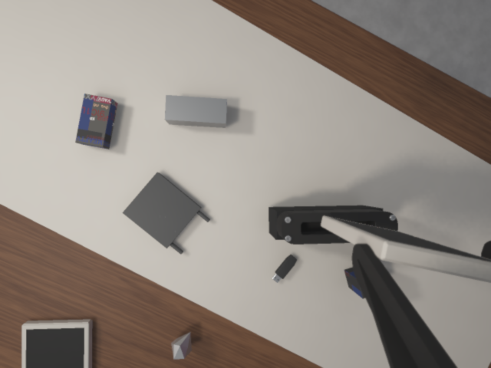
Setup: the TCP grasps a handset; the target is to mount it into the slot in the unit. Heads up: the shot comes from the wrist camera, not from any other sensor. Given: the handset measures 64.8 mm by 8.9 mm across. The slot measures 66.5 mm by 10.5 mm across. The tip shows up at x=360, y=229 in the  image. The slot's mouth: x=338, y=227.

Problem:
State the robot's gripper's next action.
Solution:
Swing the handset's back end 4° further from the camera, pivoting on its tip. Roll it 13° anticlockwise, as seen from its back end. Shift the handset 5.1 mm toward the bottom of the picture and 8.1 mm nearer to the camera. Then push it straight in.

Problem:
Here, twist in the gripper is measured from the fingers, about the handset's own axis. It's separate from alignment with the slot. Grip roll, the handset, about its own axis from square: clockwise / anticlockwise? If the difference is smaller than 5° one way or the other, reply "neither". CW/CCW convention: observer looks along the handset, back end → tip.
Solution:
Clockwise

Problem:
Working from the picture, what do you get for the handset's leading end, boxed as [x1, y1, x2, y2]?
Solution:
[322, 217, 399, 240]

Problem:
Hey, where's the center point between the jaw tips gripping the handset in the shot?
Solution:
x=421, y=250

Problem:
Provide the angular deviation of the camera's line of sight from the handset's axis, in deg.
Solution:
22

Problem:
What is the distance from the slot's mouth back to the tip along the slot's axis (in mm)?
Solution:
22.1

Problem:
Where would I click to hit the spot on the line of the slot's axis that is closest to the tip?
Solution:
x=349, y=231

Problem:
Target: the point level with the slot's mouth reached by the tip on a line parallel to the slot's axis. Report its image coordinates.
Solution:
x=349, y=225

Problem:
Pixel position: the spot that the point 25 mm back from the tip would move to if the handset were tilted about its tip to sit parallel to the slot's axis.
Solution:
x=376, y=234
